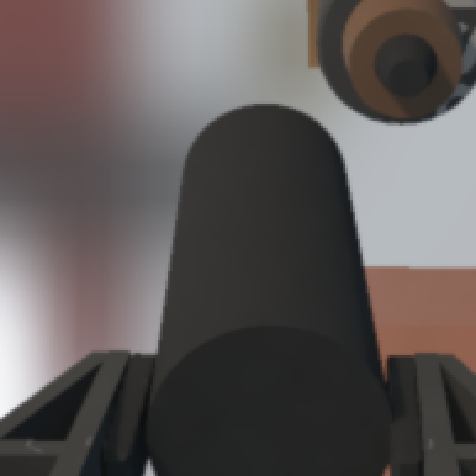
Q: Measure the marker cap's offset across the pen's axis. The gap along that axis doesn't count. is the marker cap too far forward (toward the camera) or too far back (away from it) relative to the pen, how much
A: too far back, 11.8 mm

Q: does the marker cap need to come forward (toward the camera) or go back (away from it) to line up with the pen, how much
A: forward, 11.8 mm

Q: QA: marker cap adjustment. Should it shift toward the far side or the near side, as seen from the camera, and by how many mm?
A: Near side, 11.8 mm

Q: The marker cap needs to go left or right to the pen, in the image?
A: Right

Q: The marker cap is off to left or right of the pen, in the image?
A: Left

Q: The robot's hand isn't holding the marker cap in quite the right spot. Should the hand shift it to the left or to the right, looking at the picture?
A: It should shift it to the right.

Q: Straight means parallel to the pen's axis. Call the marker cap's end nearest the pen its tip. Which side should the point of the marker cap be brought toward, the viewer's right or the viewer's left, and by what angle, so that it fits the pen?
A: The viewer's right, 3°
